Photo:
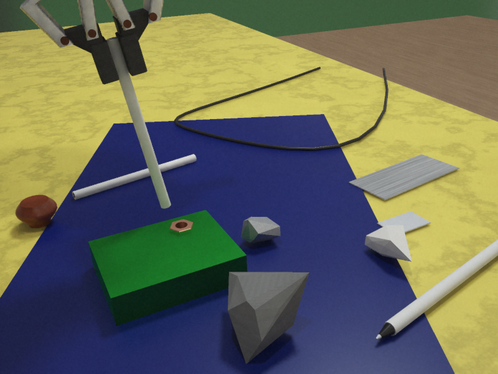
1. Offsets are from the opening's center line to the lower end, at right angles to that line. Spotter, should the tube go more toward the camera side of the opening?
Yes
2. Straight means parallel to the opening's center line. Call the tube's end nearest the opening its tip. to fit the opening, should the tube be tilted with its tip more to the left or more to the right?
left
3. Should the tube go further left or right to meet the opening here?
right
